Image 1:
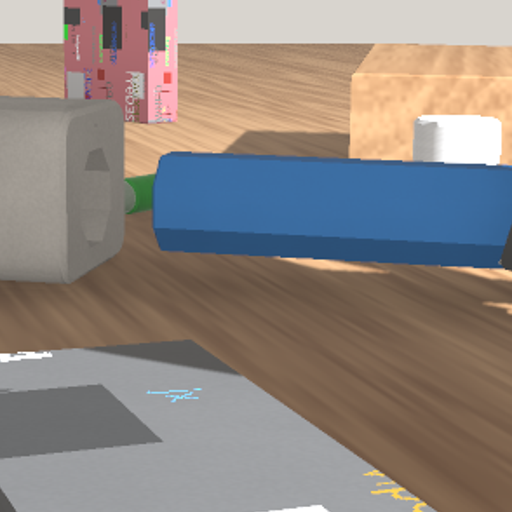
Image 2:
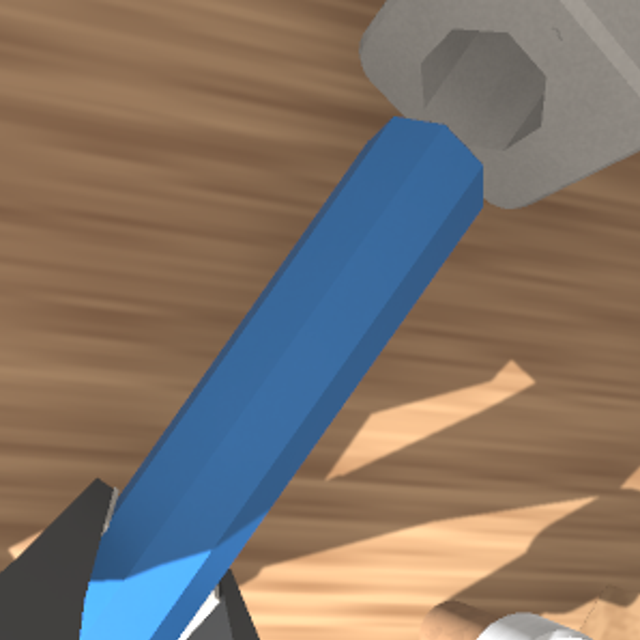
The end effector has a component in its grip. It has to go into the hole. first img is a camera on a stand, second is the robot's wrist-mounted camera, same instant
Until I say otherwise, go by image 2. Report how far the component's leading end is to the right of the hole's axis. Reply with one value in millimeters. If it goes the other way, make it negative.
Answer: 0

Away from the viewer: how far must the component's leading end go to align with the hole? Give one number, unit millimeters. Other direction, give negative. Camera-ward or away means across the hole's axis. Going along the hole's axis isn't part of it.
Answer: 0

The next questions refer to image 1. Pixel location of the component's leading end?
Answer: [164, 200]

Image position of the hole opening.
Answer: [95, 197]

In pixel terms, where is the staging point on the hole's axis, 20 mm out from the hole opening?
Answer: [183, 201]

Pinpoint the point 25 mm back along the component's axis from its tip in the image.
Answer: [276, 205]

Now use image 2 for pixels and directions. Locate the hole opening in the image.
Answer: [479, 94]

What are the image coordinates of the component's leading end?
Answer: [425, 171]

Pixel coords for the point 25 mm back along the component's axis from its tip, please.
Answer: [339, 294]

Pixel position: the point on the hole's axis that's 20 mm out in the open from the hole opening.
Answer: [410, 193]

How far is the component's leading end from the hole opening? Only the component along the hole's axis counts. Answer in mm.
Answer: 16 mm

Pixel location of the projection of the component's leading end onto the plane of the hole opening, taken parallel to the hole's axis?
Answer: [479, 94]

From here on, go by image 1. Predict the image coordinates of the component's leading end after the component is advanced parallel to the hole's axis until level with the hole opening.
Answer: [95, 197]
